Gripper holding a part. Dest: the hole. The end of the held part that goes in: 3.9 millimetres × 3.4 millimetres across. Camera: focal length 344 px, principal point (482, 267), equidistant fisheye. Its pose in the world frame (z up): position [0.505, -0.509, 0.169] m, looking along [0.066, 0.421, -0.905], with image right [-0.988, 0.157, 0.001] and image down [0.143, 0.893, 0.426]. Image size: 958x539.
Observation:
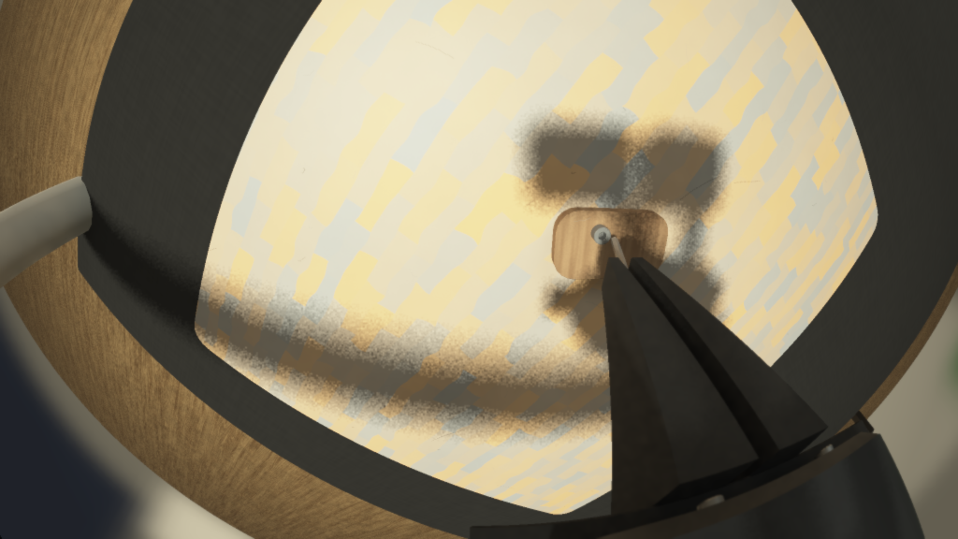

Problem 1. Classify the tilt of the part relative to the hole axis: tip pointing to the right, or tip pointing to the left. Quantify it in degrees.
right, 13°
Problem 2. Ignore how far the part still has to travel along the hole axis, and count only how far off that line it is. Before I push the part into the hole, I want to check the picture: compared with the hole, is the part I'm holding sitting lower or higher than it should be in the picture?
lower
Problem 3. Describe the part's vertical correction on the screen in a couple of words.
Move it up
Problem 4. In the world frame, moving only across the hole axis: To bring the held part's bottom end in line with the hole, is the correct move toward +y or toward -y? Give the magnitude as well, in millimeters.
-y, 1.8 mm
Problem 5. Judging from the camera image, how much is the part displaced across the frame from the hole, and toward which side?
5.7 mm toward the right
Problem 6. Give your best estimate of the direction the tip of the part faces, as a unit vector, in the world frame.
[-0.23, 0.03, -0.97]
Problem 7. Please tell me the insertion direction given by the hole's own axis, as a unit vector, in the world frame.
[0.00, 0.00, -1.00]
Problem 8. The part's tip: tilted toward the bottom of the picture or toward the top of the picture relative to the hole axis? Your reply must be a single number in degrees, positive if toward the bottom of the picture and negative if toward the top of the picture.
0
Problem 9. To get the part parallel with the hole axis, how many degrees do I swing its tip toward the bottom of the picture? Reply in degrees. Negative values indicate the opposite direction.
0
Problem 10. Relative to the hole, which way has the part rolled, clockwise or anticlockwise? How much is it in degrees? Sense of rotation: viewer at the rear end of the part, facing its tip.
Unclear from this view: probably between 17° clockwise and 16° anticlockwise. I'd look again from closer, or from another side.
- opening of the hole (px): (602, 236)
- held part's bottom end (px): (614, 239)
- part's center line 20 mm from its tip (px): (619, 255)
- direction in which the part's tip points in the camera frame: [0.23, -0.42, 0.88]
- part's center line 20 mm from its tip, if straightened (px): (629, 255)
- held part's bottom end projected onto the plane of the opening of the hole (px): (612, 238)
